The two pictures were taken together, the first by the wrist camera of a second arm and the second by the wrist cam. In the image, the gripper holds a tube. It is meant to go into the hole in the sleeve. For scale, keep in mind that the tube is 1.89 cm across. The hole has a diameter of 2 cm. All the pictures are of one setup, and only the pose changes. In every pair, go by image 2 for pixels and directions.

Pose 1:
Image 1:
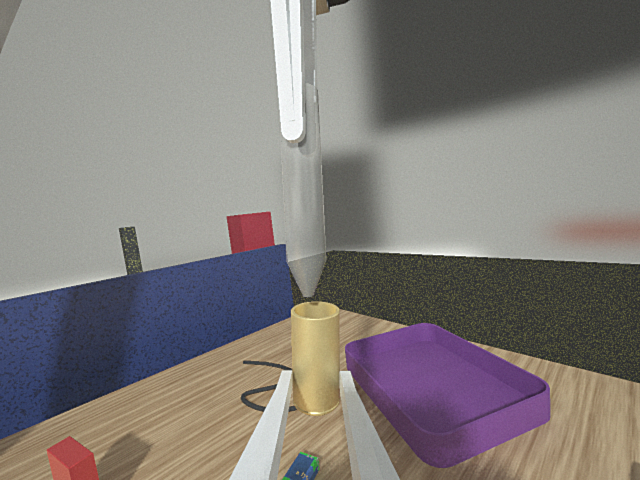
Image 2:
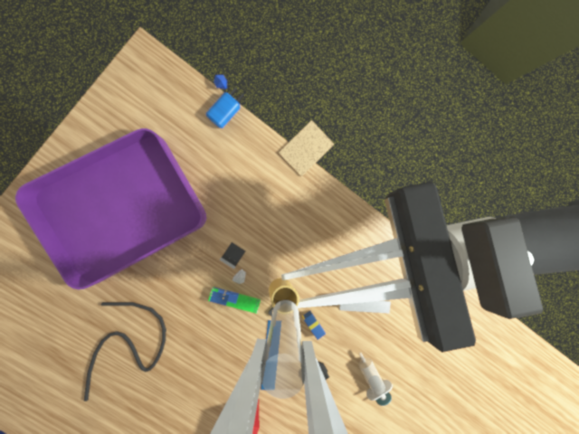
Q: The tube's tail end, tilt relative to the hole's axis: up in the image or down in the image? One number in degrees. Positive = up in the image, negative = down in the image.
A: -4
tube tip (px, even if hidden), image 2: (285, 306)

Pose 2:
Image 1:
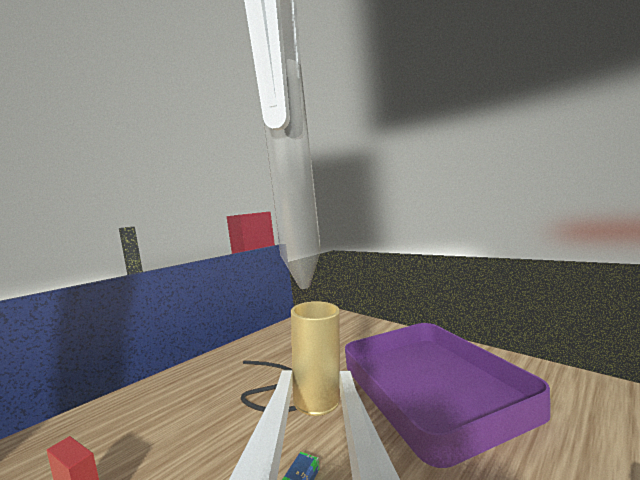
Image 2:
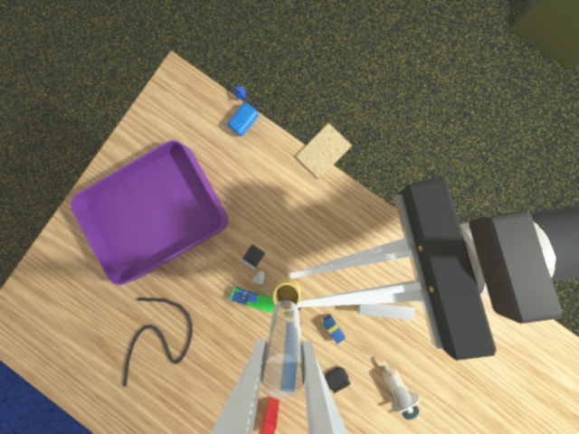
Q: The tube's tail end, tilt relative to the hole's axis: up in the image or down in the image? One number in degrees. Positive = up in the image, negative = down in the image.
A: -5
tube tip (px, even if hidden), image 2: (285, 306)

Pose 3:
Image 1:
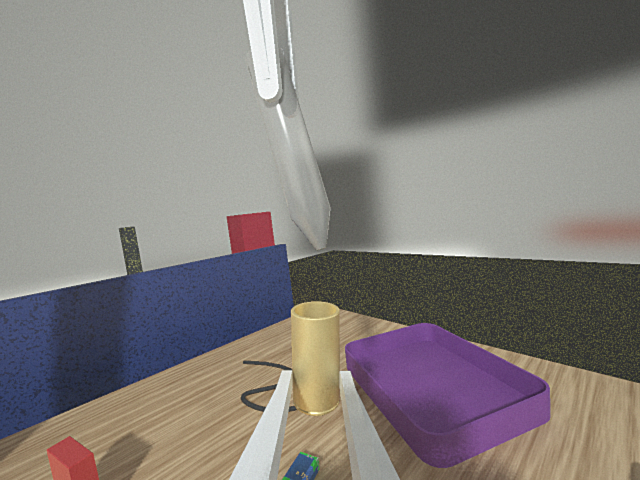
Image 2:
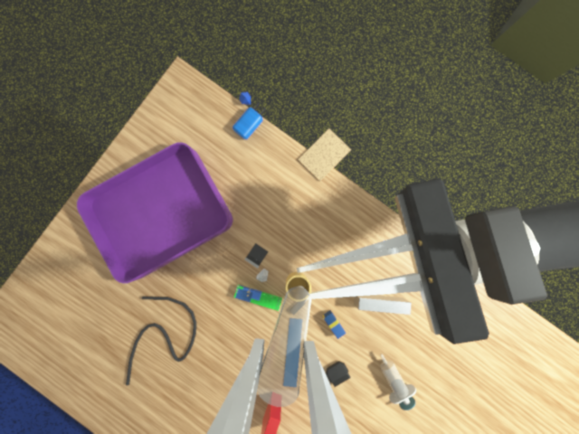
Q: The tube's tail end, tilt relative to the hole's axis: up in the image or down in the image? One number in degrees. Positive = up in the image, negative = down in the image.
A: -18
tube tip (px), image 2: (300, 288)

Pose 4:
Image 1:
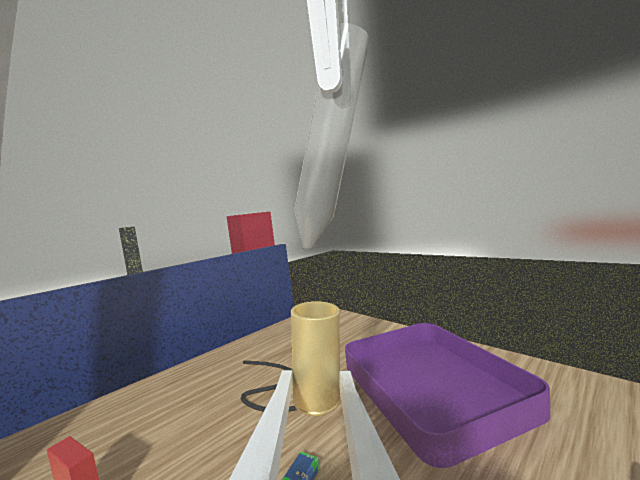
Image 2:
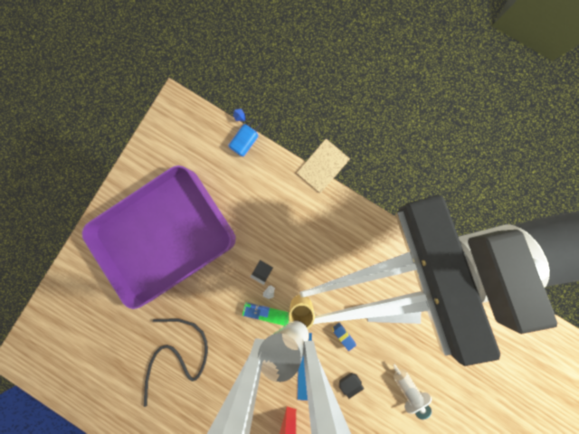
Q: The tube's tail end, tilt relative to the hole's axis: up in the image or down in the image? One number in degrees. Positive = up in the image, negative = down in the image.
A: 11
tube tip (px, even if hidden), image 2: (297, 332)

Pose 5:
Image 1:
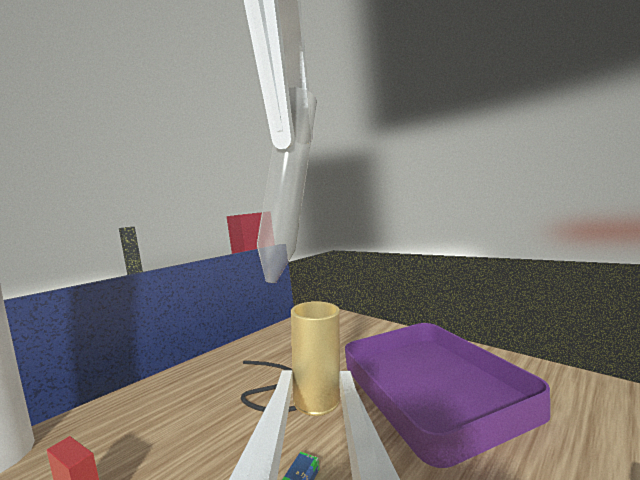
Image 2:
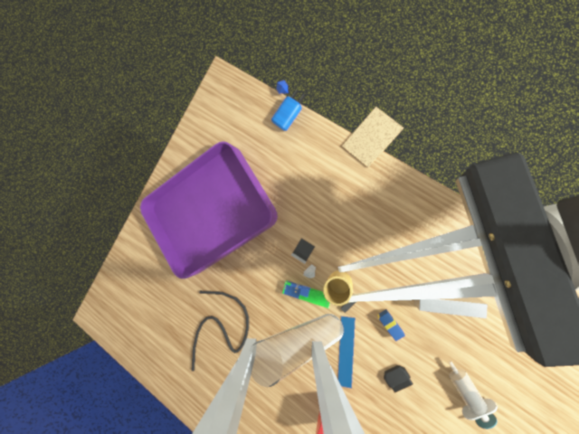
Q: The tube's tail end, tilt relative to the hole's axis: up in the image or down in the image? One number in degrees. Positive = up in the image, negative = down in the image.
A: 5
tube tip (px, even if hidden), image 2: (338, 323)
